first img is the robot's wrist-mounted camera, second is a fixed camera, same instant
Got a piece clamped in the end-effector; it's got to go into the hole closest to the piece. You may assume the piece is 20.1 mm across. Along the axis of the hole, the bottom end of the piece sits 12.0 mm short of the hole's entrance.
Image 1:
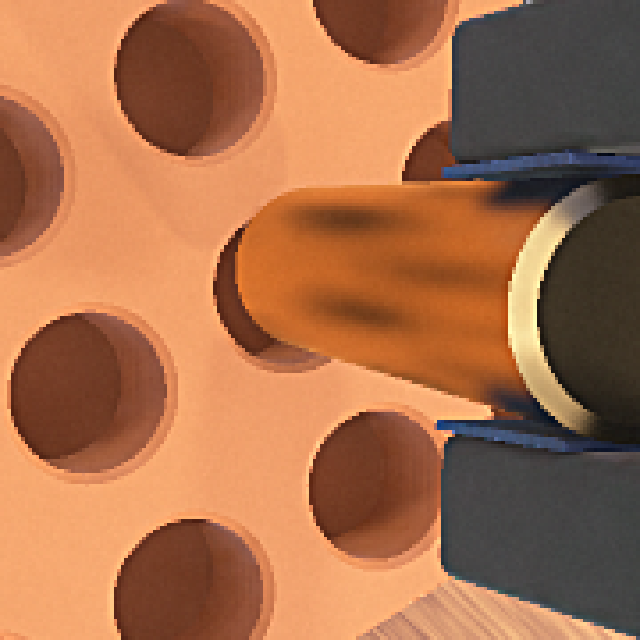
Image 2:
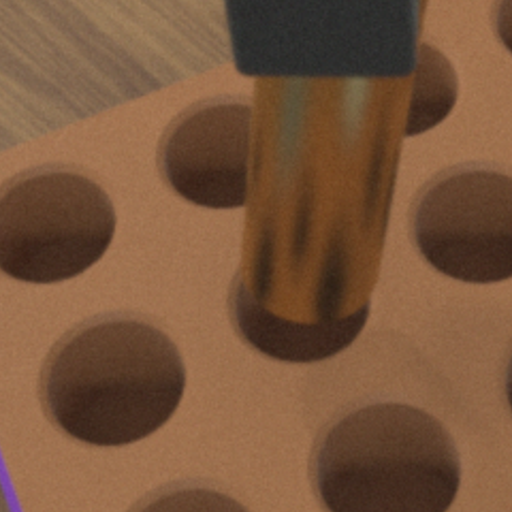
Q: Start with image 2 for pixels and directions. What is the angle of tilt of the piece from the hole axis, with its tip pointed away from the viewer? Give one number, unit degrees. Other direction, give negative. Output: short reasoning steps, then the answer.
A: If it were straight, the piece would be seen about 32° from end-on
It's seen about 34° from end-on
Its back end leans 34 - 32 = 2° away from the viewer, so its tip points toward the viewer
So: -2

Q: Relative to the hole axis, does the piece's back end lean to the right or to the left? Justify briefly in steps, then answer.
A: Tip at (309, 269)
30 mm back along its center line: (325, 143)
If it were straight, that would be at (293, 149)
The difference has a component of 33.0 px to the right
At about 7.58 px/mm, that's 33.0 / 7.58 = 4.4 mm
Its back end leans asin(4.4 / 30) = 8° that way, so its tip points to the left
So: Right

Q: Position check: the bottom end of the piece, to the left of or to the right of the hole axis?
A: Right

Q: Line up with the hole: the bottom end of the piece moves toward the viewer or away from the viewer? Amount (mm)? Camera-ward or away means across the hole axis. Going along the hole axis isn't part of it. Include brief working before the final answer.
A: Image 2: tip at (309, 269), hole at (302, 297)
Image 1: tip at (311, 267), hole at (290, 287)
Let g be the gap along the axis, d the offset away from image 2's camera, and s the offset to the right in image 2
s ≈ 1.6 mm
In image 2 it looks 3.8 mm out along the axis: 0.51 g + 0.86 d = 3.8
In image 1 it looks -2.5 mm across the axis (down is positive): 0.98 d + 0.17 s = -2.5
Solving: g = 12.2 mm, d = -2.8 mm
So: Away, 2.8 mm
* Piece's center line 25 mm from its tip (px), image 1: (368, 275)
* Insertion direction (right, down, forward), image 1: [-0.42, -0.02, 0.91]
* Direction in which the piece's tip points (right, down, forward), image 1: [-0.28, -0.06, 0.96]
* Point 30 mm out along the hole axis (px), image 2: (286, 185)
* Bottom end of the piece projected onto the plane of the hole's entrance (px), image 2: (315, 312)
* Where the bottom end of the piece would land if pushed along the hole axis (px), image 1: (276, 268)

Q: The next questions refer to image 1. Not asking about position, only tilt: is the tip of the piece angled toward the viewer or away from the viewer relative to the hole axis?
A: Away
